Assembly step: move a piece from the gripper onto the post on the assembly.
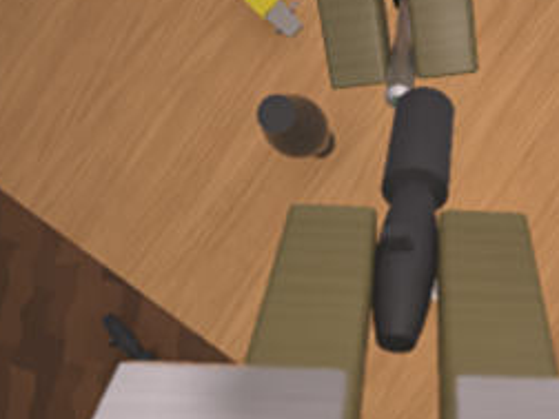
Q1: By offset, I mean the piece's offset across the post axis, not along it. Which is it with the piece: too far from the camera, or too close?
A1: Too close to the camera, 2.3 mm.
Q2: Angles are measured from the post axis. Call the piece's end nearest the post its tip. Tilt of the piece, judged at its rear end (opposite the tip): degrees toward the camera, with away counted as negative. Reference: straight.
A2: -5°
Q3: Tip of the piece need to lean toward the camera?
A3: No
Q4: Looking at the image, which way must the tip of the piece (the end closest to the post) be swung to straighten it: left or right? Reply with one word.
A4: left
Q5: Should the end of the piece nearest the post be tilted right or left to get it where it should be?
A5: left
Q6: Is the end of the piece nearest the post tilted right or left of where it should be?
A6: right
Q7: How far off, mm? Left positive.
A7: -5.5 mm
